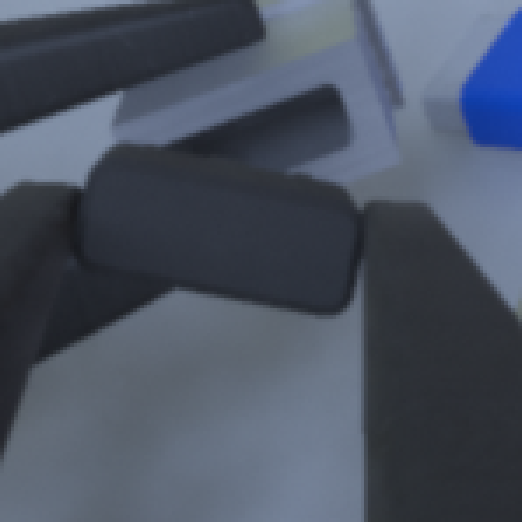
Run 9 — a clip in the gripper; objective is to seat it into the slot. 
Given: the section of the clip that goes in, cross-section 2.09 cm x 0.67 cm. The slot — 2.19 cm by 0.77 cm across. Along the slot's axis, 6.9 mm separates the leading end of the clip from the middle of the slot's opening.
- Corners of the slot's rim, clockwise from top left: (152, 148), (336, 79), (359, 143), (176, 212)
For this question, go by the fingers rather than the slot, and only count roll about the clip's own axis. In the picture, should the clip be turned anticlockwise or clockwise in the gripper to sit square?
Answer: anticlockwise
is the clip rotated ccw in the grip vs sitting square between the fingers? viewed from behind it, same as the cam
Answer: no
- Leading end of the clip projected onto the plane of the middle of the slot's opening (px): (225, 168)
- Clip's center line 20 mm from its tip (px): (221, 212)
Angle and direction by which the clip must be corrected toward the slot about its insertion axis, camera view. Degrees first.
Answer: 32° counterclockwise
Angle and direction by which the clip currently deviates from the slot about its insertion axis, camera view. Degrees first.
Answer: 32° clockwise
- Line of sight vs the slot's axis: 18°
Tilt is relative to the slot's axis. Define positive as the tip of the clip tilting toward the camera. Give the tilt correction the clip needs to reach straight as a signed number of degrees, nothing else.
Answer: 14
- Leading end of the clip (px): (222, 190)
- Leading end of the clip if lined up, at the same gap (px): (254, 166)
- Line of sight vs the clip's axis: 6°
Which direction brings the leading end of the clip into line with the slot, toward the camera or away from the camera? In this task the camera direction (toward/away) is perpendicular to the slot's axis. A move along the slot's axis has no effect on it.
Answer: Toward
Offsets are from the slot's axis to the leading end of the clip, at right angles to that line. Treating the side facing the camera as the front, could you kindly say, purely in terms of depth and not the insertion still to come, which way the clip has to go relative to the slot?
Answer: Toward the front
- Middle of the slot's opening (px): (256, 145)
